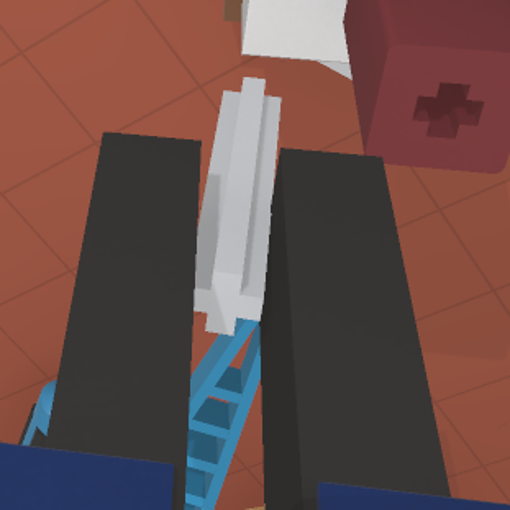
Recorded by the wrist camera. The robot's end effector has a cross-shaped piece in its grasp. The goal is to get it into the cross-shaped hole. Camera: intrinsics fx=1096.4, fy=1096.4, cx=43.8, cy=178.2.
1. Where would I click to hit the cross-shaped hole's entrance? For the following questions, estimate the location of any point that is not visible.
(447, 111)
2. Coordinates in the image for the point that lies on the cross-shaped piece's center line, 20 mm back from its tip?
(240, 179)
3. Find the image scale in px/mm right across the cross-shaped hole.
7.9
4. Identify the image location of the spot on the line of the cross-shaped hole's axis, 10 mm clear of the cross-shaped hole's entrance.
(459, 152)
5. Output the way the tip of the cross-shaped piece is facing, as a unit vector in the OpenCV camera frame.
[0.22, -0.51, 0.83]
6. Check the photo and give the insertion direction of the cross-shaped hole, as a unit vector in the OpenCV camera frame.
[0.14, -0.58, 0.80]
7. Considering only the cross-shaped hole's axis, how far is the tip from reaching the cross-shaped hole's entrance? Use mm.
4 mm
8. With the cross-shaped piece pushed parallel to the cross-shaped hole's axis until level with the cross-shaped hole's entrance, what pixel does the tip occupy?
(250, 86)
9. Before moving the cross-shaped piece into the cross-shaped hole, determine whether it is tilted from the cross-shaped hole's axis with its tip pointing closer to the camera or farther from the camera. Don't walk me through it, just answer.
farther
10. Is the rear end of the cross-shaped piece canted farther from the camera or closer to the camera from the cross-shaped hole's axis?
closer
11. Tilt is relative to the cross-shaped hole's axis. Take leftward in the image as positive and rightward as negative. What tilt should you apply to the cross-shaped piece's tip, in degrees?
3°
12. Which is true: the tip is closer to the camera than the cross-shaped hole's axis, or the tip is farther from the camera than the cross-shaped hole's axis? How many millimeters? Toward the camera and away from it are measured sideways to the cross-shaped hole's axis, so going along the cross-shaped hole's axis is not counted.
9 mm closer
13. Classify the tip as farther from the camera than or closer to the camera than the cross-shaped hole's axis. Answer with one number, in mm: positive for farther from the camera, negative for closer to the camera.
-9
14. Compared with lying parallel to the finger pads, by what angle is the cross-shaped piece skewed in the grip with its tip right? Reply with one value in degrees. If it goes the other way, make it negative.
5
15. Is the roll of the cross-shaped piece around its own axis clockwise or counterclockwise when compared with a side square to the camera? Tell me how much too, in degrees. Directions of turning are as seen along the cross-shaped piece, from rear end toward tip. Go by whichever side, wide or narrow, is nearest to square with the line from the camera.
0°
